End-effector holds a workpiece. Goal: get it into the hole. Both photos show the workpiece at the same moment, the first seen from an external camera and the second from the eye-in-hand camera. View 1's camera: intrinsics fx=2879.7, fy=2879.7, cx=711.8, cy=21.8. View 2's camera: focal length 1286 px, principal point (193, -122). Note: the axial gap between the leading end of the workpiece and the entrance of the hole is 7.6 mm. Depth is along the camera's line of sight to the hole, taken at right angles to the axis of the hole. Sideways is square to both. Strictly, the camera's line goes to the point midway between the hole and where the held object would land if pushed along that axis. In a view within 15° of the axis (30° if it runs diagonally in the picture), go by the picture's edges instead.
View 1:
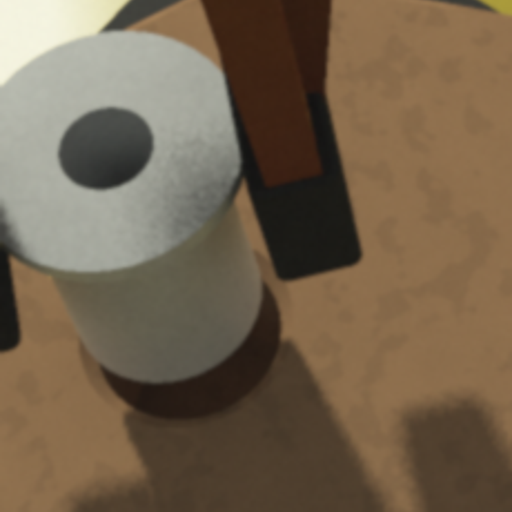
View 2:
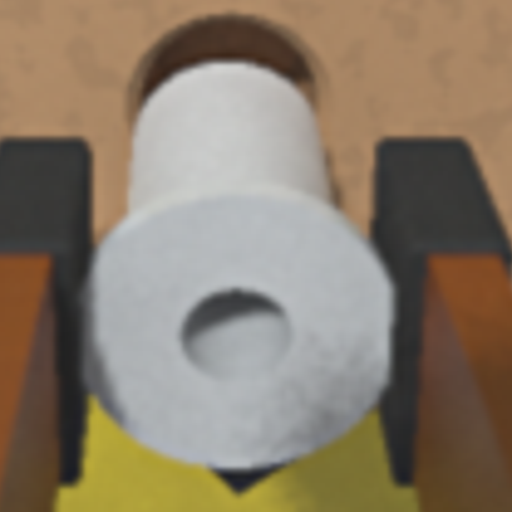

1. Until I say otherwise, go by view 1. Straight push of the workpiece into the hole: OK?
Yes. It's lined up and straight, so push it straight in.
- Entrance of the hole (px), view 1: (186, 328)
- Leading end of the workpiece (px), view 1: (168, 297)
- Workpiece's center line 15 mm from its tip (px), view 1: (137, 223)
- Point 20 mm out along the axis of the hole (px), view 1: (146, 232)
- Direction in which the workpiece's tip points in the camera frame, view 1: [0.03, 0.54, 0.84]
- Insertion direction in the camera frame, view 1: [0.03, 0.54, 0.84]
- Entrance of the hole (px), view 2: (229, 108)
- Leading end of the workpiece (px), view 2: (227, 147)
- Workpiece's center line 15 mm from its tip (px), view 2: (231, 234)
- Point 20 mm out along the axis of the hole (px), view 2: (235, 214)
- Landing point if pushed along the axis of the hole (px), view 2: (225, 110)
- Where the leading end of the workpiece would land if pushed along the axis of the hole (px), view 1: (182, 332)
